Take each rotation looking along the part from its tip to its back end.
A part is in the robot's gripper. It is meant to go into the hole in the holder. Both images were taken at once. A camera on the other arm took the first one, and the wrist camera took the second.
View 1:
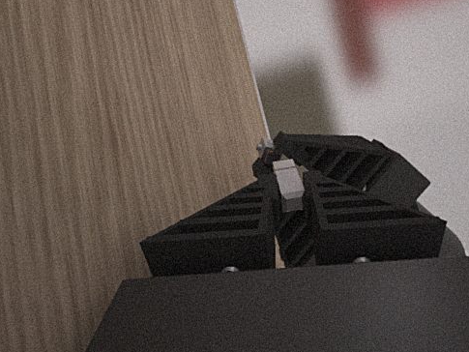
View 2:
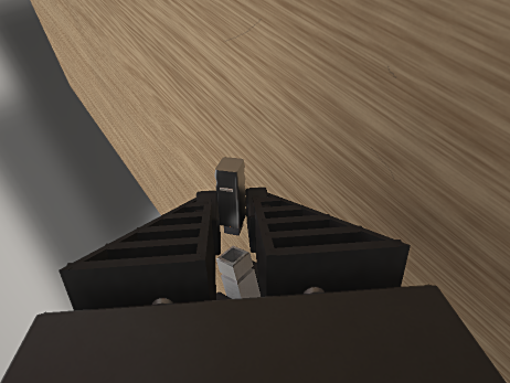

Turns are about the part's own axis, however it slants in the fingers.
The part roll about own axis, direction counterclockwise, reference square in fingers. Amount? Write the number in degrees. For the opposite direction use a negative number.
19
